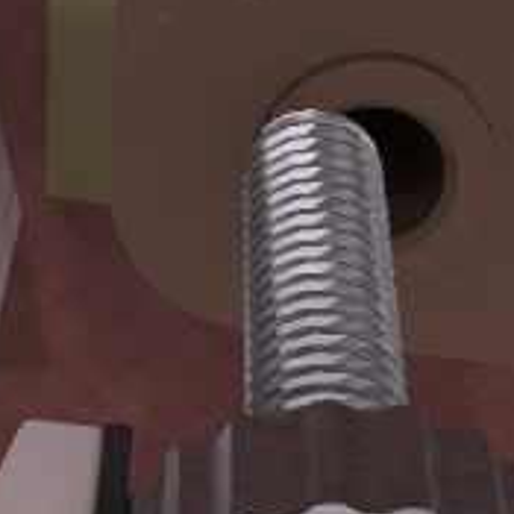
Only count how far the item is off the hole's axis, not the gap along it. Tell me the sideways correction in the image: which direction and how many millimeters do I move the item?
Right, 4 mm
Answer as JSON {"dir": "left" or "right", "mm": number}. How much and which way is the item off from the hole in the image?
{"dir": "left", "mm": 4}
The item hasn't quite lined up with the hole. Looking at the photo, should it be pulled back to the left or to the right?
It should be pulled back to the right.
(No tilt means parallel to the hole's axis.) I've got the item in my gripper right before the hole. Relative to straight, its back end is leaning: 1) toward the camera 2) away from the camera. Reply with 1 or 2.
2
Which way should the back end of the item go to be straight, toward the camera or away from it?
Toward the camera, by 6°.
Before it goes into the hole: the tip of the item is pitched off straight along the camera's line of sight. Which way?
Toward the lens
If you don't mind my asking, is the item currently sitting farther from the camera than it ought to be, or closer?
closer
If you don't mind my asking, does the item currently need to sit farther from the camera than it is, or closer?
farther
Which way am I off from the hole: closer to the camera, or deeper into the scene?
Closer to the camera.
